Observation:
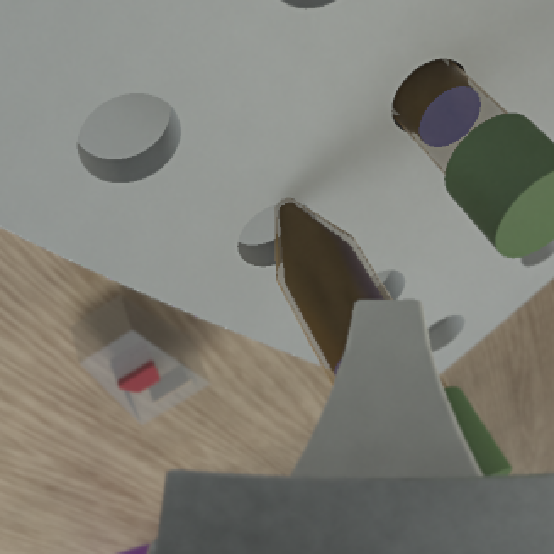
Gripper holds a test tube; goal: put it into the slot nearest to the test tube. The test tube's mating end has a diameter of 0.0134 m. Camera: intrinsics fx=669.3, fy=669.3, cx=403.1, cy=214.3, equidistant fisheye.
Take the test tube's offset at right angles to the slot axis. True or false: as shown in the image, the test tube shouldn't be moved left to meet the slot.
False
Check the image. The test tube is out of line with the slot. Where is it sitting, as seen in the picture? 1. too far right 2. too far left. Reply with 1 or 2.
1
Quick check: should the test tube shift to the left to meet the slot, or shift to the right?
It should shift to the left.
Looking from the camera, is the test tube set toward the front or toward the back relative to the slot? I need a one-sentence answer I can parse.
It is set toward the front.
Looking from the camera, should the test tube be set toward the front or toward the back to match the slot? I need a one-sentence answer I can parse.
It should be set toward the back.
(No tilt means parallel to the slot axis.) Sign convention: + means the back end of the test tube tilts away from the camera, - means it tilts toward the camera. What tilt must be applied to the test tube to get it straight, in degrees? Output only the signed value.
-6.6
